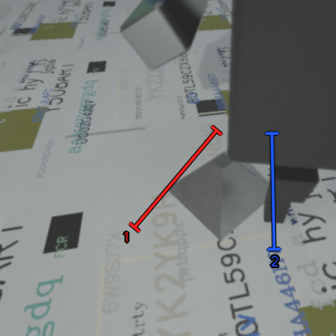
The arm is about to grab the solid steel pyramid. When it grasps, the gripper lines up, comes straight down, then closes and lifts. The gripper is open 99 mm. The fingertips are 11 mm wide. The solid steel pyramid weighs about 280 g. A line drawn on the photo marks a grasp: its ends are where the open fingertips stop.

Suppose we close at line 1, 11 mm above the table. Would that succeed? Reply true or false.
false
